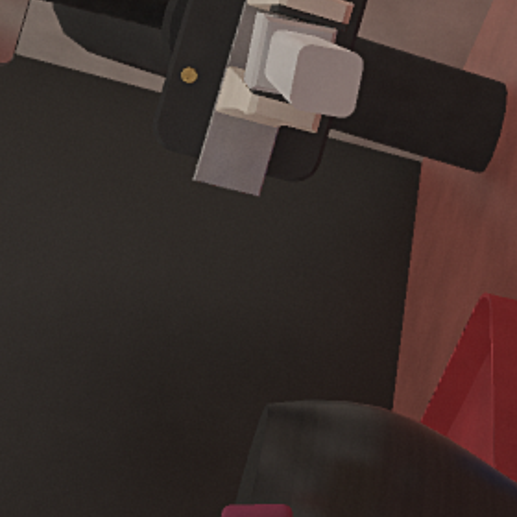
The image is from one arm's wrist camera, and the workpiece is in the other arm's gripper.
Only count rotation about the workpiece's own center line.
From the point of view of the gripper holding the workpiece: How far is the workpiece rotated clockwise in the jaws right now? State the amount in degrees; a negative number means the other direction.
5

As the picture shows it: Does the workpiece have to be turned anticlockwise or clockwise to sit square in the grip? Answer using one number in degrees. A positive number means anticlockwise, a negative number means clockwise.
-5

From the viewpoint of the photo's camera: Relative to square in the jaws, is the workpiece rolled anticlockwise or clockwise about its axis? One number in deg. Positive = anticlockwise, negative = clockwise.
5

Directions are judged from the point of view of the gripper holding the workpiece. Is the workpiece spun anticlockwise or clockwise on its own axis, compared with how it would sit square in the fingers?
Clockwise
